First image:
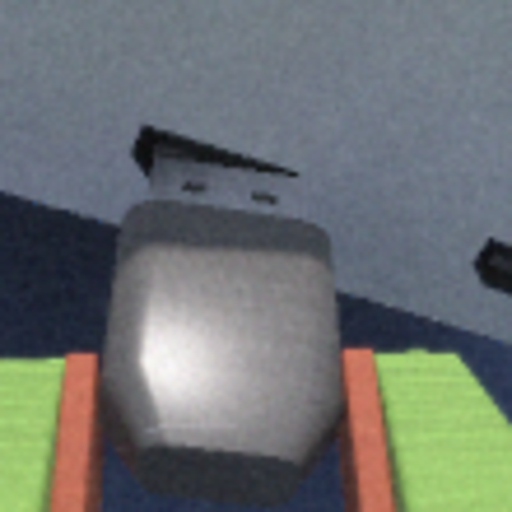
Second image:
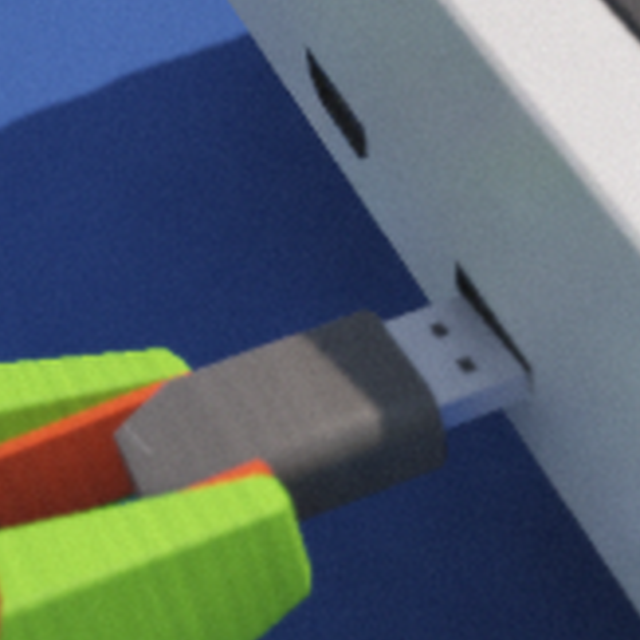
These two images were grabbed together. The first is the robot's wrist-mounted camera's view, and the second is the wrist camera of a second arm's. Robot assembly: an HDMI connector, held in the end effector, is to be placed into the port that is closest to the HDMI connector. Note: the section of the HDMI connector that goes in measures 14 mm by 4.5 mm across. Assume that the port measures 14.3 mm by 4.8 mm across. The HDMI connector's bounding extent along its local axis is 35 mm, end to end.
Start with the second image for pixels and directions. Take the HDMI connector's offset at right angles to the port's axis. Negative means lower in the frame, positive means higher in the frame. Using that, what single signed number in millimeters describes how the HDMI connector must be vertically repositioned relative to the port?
+1.8 mm
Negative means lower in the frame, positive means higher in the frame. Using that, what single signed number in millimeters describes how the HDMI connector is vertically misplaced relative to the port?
-1.8 mm
